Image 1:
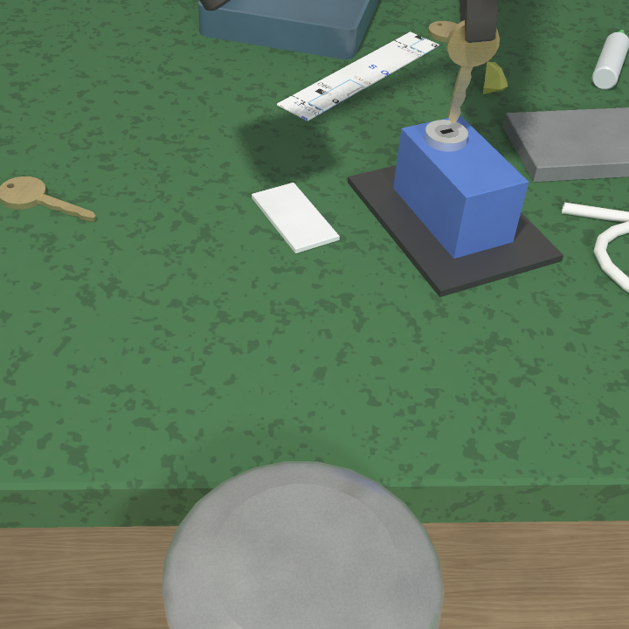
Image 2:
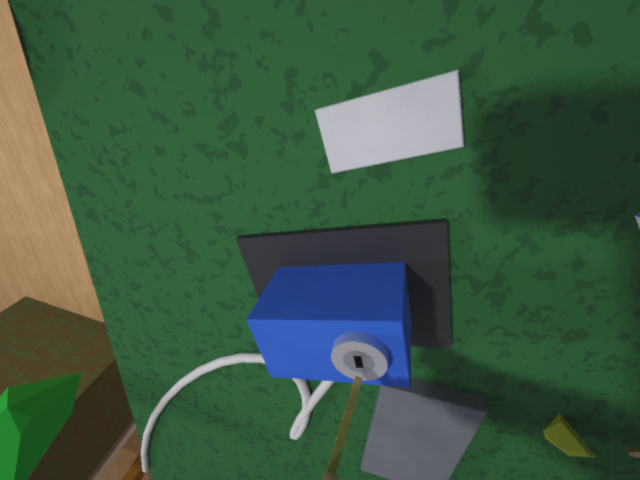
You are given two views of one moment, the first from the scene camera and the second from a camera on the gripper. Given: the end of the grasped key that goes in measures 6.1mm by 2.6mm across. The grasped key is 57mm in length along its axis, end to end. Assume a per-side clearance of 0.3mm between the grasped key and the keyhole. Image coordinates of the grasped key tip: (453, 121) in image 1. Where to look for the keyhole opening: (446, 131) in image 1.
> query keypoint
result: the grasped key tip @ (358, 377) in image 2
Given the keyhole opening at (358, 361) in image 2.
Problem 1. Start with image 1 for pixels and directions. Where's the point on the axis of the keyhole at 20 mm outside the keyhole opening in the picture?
(453, 96)

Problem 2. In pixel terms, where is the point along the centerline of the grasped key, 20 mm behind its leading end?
(461, 88)

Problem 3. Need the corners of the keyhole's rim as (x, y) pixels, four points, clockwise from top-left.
(439, 131), (450, 128), (454, 131), (442, 134)

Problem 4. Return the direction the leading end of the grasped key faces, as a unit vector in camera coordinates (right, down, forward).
[-0.09, 0.65, 0.75]

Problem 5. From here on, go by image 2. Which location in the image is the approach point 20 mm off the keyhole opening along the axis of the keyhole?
(349, 412)

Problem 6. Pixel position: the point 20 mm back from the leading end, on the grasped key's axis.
(343, 430)

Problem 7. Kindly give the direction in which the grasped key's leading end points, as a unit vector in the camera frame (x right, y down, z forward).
[0.34, -0.50, 0.80]

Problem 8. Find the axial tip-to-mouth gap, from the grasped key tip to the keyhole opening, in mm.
4.8 mm

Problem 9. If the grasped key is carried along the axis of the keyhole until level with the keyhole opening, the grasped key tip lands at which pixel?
(360, 367)

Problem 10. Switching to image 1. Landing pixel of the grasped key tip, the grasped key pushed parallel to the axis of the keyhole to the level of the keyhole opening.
(451, 130)

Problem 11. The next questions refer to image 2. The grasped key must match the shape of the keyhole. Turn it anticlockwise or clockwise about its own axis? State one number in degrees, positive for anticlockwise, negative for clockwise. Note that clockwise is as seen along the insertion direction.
21

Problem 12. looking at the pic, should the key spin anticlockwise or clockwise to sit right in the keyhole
anticlockwise

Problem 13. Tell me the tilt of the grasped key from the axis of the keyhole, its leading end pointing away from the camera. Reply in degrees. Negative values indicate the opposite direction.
-1

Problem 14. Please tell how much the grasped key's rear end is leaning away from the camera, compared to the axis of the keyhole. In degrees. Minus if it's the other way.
1

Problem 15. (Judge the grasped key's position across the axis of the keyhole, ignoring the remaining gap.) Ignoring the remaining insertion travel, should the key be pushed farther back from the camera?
No.

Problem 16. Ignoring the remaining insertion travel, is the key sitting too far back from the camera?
Yes.

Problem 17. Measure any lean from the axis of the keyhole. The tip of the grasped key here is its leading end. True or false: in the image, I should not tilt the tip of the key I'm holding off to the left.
False

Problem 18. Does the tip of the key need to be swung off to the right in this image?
No.

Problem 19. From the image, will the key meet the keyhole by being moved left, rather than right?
Yes

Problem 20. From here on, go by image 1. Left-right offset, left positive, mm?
-2.2 mm

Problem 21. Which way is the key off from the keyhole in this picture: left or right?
right
